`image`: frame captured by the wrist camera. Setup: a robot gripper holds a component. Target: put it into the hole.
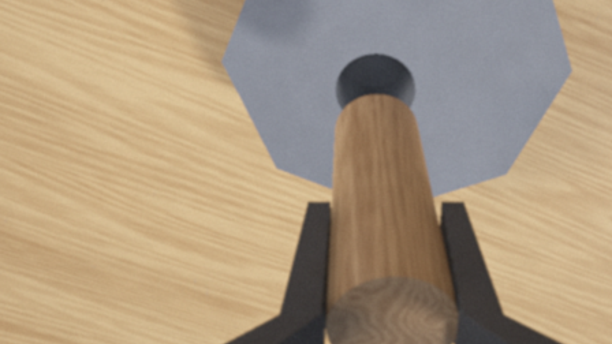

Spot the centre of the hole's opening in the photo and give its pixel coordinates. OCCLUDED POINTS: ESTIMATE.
(375, 90)

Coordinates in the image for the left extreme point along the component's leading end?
(335, 133)

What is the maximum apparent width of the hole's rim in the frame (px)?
80 px

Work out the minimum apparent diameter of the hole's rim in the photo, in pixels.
72 px

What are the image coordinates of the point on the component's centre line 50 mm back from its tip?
(389, 288)

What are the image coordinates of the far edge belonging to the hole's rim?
(376, 125)

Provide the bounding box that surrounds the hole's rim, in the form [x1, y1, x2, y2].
[335, 53, 415, 125]

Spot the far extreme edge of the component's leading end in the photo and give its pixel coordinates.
(377, 166)

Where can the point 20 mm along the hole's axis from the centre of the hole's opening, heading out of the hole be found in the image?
(376, 122)

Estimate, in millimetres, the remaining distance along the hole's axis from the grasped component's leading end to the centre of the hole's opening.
32.3 mm

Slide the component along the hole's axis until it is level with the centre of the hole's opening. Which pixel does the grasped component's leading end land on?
(374, 77)

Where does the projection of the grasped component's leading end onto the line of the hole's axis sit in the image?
(377, 146)

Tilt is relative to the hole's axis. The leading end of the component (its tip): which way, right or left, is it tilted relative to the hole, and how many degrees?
Left, 2°

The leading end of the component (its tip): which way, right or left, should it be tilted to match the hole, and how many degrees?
Right, 2°

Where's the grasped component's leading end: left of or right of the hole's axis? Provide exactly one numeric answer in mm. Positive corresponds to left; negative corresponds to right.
0.1

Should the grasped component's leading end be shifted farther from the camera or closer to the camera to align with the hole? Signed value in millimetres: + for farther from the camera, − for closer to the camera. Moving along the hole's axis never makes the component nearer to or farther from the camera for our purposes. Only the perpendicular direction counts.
4.4

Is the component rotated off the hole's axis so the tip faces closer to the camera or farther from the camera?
closer
